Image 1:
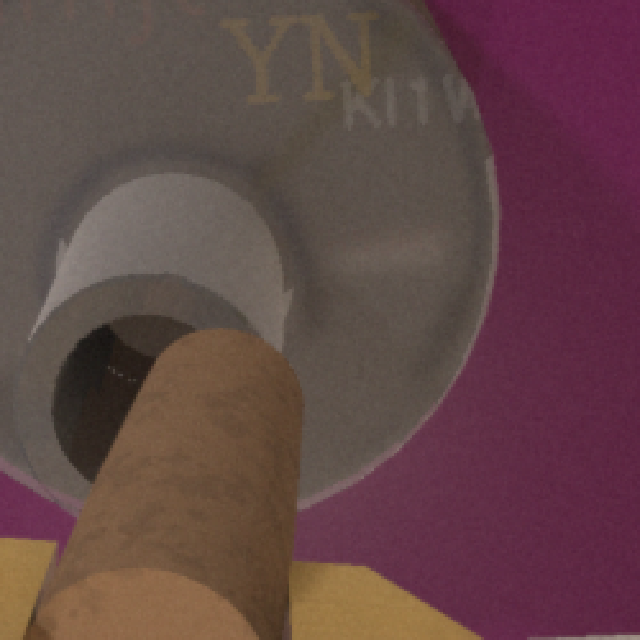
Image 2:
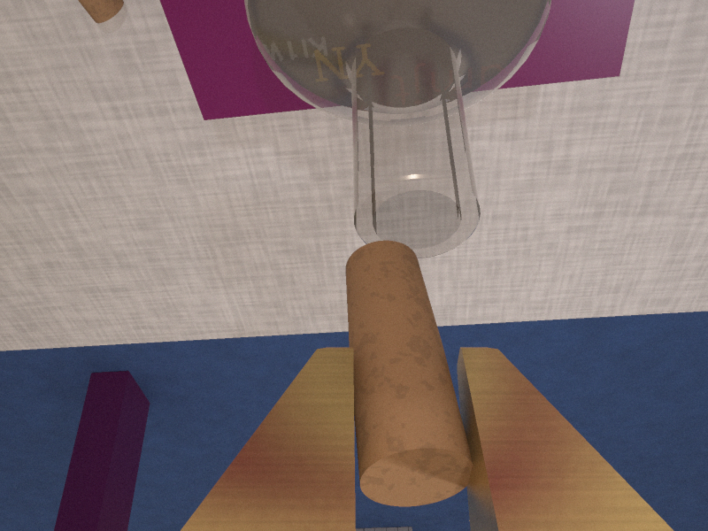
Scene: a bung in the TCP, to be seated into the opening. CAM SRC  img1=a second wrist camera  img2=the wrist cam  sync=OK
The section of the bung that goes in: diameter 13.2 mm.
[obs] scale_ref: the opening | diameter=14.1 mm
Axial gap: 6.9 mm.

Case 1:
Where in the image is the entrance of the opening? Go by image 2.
[416, 221]

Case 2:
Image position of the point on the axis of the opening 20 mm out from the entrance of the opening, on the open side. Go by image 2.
[426, 326]

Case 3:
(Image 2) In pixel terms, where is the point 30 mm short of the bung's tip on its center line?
[409, 433]

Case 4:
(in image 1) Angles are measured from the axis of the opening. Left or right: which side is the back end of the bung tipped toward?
Left

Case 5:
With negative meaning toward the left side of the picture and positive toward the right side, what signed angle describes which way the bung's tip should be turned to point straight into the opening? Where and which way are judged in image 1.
-4.0°

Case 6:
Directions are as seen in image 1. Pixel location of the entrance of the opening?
[146, 408]

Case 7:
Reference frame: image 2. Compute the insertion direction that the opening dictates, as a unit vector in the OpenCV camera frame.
[-0.01, -0.79, 0.61]

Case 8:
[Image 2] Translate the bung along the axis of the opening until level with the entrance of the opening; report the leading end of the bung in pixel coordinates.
[380, 233]

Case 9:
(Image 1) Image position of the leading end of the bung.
[223, 404]

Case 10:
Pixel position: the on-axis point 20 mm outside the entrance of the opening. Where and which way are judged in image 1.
[126, 504]

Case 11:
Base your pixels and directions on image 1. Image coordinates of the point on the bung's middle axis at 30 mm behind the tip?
[162, 625]

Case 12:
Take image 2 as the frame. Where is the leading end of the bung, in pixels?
[381, 267]

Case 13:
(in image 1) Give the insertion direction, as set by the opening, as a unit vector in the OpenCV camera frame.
[0.02, -0.06, 1.00]

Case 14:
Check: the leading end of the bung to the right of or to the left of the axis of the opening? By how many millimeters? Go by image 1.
Right, 5.5 mm

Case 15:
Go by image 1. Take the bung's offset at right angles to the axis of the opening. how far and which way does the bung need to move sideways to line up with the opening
5.5 mm left

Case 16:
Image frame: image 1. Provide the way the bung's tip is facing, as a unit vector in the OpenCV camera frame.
[0.11, -0.18, 0.98]

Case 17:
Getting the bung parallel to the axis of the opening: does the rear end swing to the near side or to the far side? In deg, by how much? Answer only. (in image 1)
Near side, 7.4°

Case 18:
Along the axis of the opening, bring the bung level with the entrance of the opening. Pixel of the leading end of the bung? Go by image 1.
[226, 375]

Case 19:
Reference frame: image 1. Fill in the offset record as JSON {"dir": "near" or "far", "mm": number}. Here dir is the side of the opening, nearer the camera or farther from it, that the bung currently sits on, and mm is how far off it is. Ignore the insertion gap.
{"dir": "near", "mm": 3.4}

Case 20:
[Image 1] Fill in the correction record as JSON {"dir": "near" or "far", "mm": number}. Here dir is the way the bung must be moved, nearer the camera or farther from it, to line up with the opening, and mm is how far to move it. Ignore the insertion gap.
{"dir": "far", "mm": 3.4}

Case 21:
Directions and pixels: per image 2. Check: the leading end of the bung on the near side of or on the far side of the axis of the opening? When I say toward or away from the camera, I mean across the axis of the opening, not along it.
Far side

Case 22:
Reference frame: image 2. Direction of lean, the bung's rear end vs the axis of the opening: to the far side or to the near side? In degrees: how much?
Near side, 6.6°
